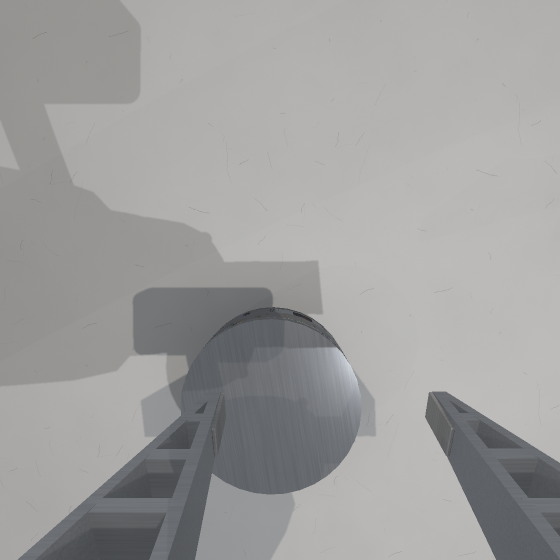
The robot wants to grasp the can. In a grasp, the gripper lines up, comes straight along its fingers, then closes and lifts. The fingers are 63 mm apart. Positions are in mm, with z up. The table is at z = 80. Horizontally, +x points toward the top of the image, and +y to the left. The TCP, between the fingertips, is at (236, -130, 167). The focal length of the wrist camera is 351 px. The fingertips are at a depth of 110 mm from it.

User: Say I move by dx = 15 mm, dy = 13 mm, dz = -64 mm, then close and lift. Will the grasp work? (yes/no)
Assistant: no
